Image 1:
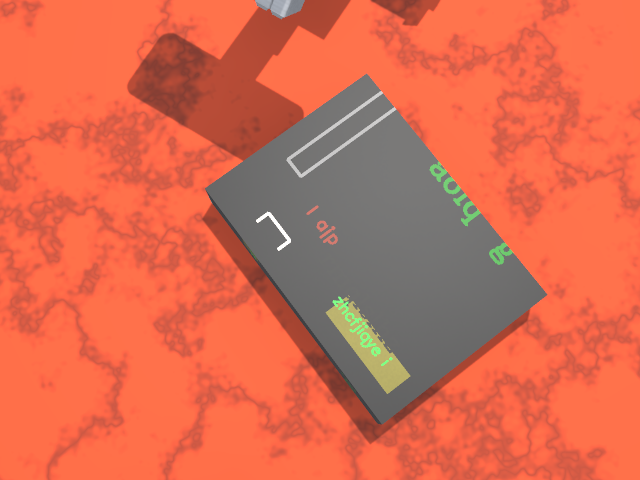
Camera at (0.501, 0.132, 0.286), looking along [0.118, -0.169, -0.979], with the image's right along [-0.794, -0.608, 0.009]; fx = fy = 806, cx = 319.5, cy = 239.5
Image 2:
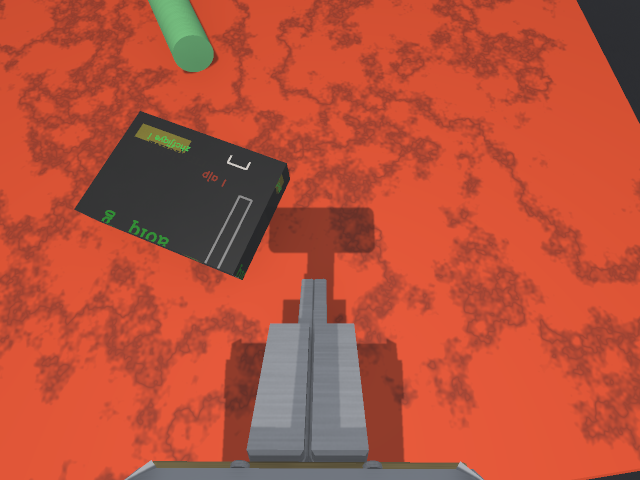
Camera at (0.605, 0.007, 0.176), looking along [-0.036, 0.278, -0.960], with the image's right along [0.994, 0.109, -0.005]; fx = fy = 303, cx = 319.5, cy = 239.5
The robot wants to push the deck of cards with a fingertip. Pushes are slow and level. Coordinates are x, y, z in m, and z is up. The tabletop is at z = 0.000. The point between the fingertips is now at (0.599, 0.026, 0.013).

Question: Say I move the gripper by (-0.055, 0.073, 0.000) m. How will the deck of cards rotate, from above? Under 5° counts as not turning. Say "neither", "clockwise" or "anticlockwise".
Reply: anticlockwise

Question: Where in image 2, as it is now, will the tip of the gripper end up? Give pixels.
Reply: (238, 158)

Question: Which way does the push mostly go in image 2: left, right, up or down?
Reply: up

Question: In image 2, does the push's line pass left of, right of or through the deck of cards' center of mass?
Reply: Right of it

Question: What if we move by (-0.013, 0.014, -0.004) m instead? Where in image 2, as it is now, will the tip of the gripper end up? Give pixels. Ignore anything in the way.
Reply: (294, 263)

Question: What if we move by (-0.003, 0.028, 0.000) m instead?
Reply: (314, 239)

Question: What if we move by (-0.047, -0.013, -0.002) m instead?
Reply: (223, 304)
